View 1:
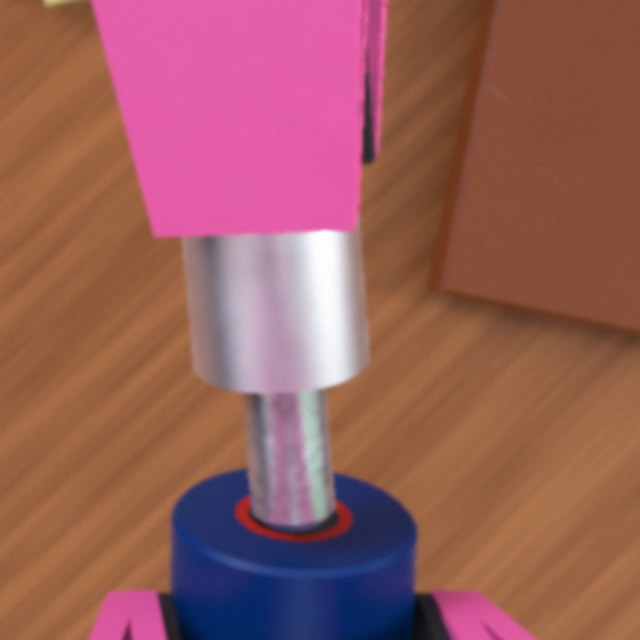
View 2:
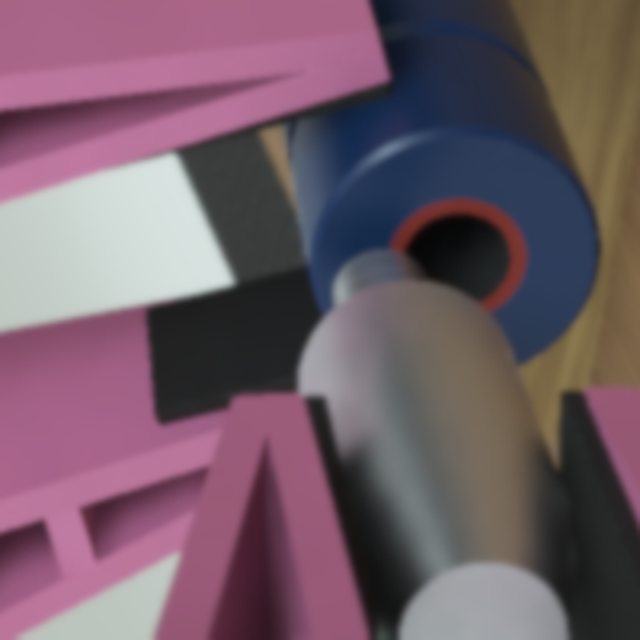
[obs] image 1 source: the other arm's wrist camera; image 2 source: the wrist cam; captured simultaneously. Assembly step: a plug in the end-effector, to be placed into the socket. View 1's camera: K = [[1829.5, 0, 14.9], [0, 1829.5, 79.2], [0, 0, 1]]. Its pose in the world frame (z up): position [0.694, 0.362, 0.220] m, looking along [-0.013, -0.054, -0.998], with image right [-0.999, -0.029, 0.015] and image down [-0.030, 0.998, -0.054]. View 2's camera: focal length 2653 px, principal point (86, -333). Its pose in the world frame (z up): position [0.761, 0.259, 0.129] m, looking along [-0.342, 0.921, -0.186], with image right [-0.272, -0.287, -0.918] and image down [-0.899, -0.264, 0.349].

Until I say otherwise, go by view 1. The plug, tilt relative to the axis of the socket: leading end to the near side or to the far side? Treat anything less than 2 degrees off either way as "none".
none
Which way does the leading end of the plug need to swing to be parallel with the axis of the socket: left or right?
left
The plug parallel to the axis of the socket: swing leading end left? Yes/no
yes
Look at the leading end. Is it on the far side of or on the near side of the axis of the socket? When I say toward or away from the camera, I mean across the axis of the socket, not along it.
near side
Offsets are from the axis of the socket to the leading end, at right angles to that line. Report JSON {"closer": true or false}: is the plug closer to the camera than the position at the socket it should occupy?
{"closer": true}
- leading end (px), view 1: (294, 518)
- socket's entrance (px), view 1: (293, 514)
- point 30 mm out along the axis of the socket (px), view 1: (308, 91)
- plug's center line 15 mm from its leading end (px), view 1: (276, 303)
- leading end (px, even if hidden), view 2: (379, 288)
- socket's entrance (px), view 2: (456, 260)
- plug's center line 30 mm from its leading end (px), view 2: (465, 578)
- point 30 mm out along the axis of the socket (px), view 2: (556, 601)
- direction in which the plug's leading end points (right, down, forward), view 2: [-0.02, -0.21, 0.98]
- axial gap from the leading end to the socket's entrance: 2 mm
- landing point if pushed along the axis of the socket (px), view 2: (374, 269)
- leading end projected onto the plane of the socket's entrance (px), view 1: (293, 546)
